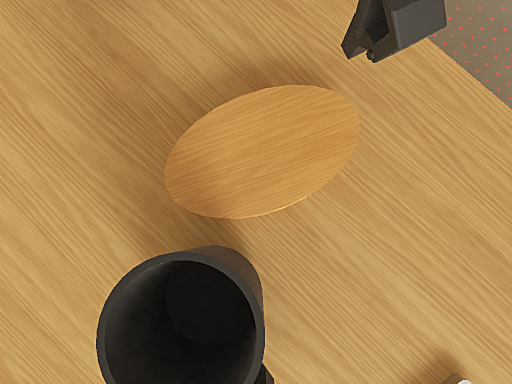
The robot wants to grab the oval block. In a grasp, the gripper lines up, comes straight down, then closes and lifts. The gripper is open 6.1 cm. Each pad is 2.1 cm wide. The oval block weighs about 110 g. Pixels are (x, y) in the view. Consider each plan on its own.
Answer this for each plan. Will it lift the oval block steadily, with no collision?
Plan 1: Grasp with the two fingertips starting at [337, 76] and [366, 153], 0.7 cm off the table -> No
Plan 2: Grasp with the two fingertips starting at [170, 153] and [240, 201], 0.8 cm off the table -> No
